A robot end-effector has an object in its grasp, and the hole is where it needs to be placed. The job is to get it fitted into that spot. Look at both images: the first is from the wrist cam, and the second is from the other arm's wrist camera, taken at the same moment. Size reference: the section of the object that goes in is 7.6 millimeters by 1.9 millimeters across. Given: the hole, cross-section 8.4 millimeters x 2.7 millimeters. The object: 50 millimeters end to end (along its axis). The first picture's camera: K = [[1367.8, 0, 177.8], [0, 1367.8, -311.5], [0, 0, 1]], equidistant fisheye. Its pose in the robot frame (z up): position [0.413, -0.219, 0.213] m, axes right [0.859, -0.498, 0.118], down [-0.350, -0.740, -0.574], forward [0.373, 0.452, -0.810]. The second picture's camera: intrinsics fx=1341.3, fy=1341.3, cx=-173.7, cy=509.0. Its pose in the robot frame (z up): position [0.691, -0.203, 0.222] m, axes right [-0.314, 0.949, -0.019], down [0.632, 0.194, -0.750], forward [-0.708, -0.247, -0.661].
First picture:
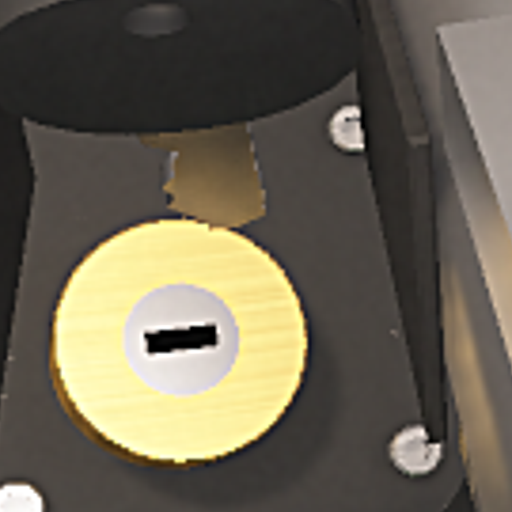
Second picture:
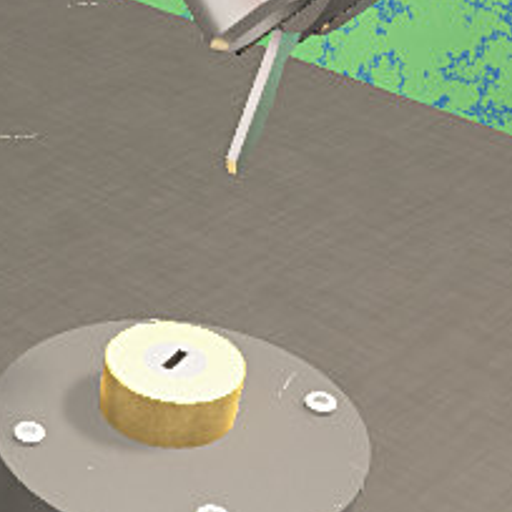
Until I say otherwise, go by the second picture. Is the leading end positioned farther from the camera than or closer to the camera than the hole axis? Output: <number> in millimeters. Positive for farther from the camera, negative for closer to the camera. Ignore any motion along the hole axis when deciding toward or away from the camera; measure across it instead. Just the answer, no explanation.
-0.5

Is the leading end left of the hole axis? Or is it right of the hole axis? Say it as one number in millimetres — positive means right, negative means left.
4.6

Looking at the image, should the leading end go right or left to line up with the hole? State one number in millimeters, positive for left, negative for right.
4.6

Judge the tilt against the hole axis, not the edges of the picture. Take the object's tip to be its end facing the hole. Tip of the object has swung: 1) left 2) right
1

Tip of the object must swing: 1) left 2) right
2

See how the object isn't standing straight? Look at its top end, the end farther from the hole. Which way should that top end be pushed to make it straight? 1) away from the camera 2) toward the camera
2

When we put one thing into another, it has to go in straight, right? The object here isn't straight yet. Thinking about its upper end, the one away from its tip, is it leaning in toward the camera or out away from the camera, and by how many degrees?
Out away from the camera, 10 degrees.
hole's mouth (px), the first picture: [181, 339]
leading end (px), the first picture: [222, 218]
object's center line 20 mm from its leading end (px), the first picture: [199, 144]
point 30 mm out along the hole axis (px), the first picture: [219, 296]
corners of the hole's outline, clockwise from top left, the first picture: [144, 332], [215, 323], [219, 345], [147, 354]
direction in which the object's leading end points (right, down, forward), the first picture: [0.11, 0.61, 0.78]
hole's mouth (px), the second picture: [175, 359]
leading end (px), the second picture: [234, 171]
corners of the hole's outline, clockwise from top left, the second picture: [159, 366], [179, 349], [190, 353], [170, 370]
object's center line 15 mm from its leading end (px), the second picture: [263, 95]
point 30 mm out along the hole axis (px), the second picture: [197, 237]
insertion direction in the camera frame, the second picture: [0.02, 0.75, 0.66]
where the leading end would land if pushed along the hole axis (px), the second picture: [196, 364]
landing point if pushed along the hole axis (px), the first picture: [164, 304]
